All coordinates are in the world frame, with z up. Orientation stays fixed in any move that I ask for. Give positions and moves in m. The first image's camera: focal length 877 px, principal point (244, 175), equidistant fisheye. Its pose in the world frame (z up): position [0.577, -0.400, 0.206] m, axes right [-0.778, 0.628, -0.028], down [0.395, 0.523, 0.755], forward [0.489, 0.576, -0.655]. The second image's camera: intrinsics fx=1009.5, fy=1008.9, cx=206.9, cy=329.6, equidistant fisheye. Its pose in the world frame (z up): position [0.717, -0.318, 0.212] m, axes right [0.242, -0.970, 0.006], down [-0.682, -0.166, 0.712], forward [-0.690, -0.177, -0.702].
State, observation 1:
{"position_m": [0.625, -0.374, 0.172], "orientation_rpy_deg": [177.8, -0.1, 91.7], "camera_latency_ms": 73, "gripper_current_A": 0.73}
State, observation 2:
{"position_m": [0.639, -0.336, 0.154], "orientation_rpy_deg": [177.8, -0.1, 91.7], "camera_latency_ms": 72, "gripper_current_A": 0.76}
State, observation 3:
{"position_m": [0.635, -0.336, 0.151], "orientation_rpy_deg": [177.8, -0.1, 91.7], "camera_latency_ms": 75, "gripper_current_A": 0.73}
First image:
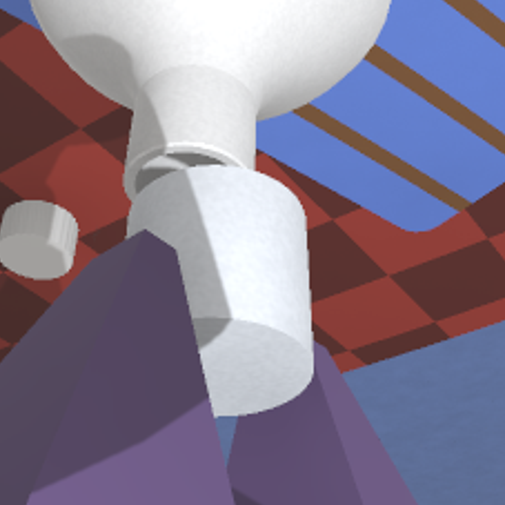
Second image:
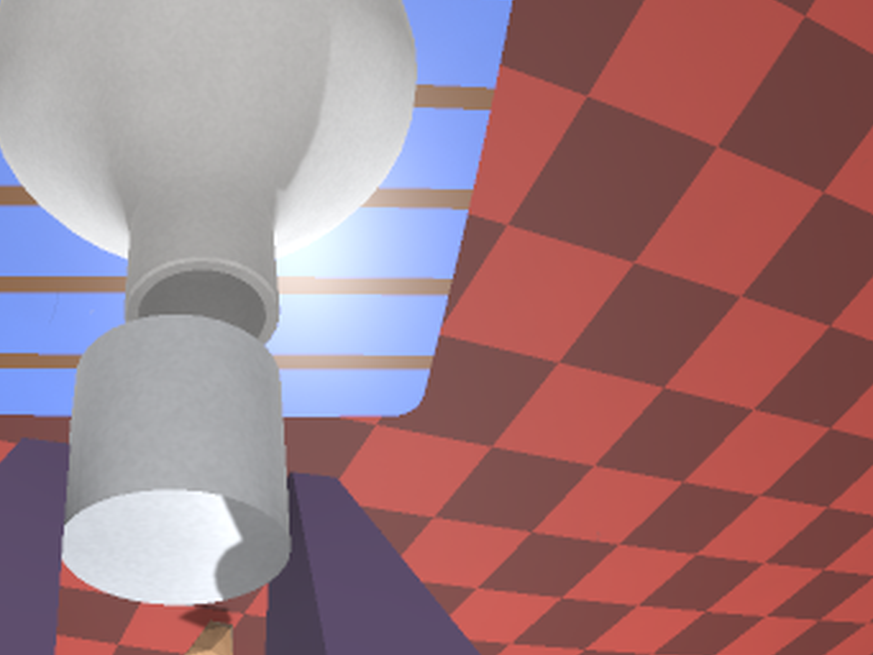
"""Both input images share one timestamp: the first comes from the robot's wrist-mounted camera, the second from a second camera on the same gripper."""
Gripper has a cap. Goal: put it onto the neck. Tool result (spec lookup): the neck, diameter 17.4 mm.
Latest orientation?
[177.8, -0.1, 91.7]
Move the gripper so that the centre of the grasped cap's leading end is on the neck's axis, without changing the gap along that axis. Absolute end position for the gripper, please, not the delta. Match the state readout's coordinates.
[0.639, -0.338, 0.151]
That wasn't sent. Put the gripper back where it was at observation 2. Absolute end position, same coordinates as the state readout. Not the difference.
[0.639, -0.336, 0.154]
